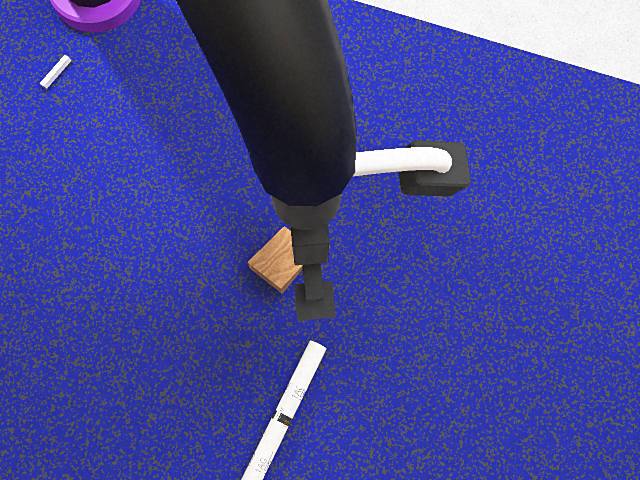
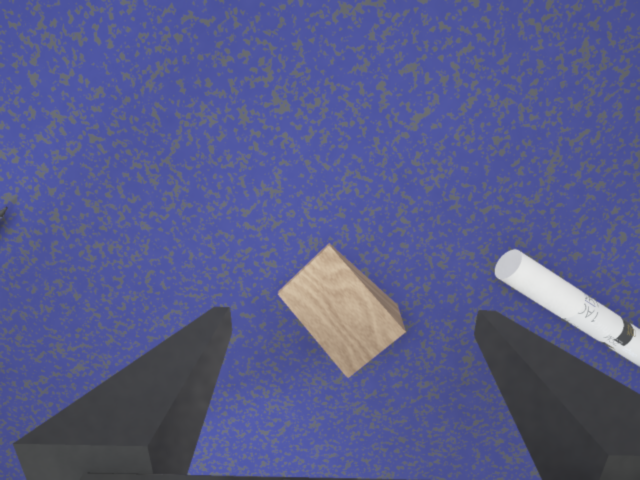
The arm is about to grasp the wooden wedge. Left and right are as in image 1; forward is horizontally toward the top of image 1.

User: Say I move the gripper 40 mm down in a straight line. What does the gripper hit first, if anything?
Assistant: Nothing
